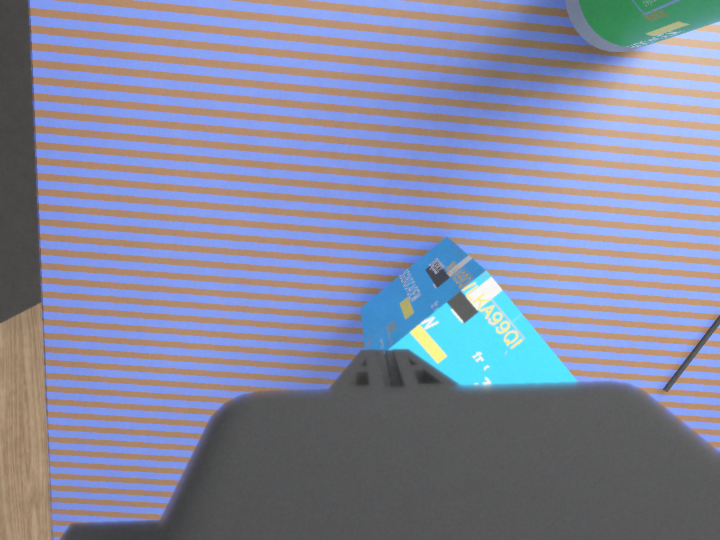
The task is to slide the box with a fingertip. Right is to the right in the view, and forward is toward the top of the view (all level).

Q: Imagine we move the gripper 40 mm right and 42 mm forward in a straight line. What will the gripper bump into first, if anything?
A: Nothing
